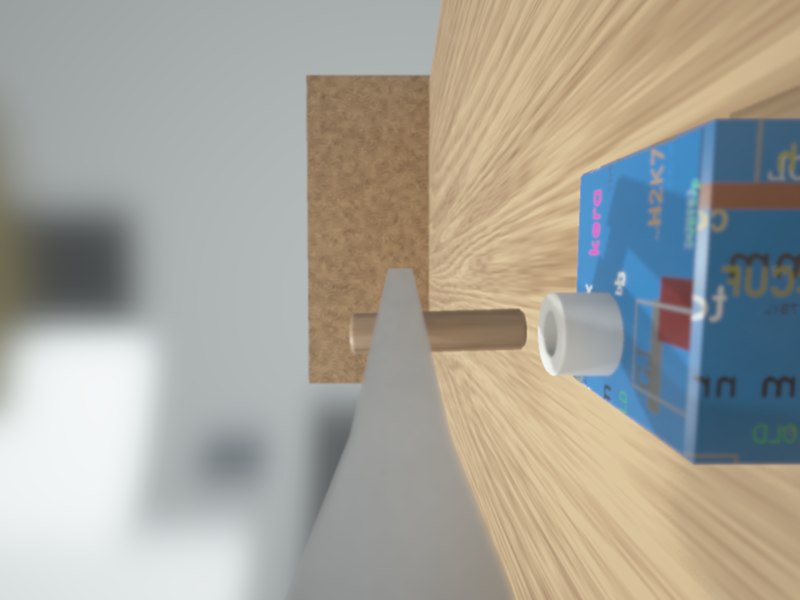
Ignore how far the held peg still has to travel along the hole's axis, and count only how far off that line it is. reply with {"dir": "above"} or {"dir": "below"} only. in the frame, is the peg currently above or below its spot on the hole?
{"dir": "above"}
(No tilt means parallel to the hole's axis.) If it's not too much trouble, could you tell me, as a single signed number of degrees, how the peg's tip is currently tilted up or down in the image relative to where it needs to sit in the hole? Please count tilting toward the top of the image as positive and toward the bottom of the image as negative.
+2°
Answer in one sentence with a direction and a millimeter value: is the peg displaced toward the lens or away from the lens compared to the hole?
It is displaced 3.0 mm away from the lens.
